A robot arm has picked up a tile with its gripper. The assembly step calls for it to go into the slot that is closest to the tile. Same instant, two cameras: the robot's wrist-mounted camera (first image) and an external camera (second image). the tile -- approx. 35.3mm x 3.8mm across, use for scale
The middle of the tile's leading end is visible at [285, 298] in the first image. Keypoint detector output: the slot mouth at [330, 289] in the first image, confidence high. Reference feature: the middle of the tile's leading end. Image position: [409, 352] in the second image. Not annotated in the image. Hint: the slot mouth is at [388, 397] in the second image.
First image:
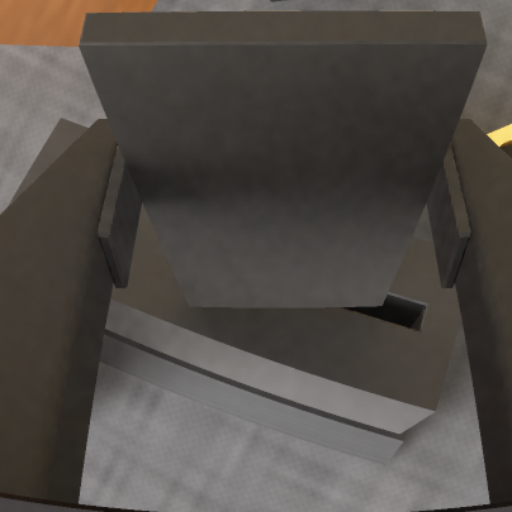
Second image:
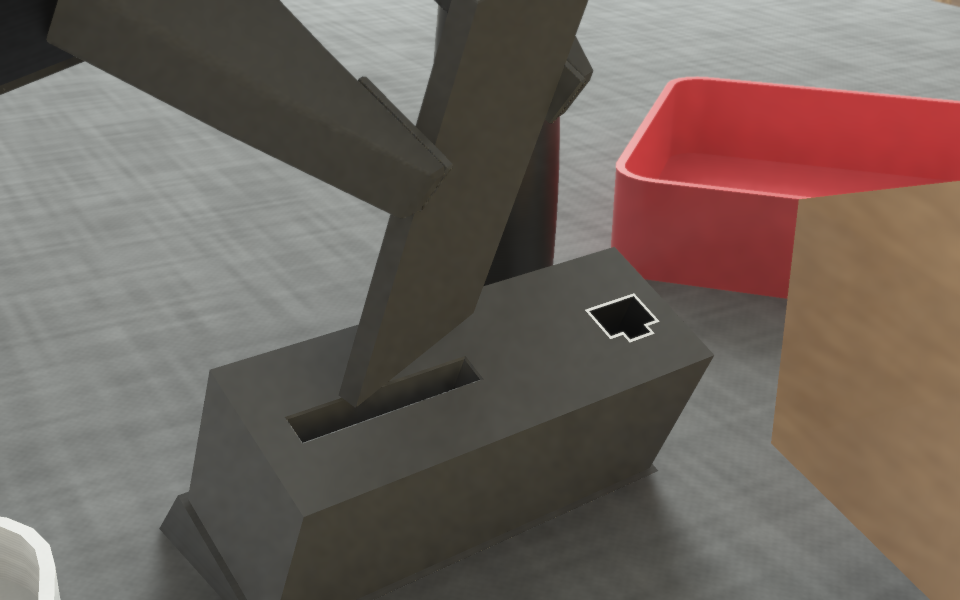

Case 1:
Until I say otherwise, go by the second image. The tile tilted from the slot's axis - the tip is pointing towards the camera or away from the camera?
Towards
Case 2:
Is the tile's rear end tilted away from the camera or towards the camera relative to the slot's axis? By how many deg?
2° away
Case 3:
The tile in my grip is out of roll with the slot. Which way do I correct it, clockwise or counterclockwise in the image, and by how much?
Clockwise, by 20°.
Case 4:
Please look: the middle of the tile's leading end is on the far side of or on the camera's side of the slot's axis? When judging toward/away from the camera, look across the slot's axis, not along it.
Far side
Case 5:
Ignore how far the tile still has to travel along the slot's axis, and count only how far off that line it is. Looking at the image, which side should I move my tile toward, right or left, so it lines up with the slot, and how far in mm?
Left, 1 mm
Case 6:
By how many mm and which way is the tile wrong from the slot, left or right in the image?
1 mm right
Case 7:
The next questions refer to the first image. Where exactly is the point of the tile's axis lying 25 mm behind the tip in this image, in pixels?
[285, 251]
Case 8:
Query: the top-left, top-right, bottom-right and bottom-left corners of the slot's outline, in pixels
[244, 246], [426, 305], [419, 330], [234, 270]
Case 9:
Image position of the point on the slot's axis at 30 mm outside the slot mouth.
[347, 227]
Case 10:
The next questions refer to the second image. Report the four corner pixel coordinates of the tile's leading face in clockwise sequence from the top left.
[338, 395], [457, 302], [473, 313], [355, 408]
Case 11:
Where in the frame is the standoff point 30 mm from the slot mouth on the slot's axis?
[427, 275]
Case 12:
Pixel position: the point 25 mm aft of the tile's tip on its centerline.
[443, 248]
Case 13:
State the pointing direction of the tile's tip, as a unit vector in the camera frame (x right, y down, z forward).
[-0.27, 0.71, 0.65]
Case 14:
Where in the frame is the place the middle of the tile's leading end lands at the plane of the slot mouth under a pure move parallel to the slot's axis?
[405, 363]
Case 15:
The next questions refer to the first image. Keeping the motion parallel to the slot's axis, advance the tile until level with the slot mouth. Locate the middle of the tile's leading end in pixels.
[285, 303]
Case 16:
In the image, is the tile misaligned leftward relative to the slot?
Yes
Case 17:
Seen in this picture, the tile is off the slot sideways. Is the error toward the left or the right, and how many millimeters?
Toward the left, 8 mm
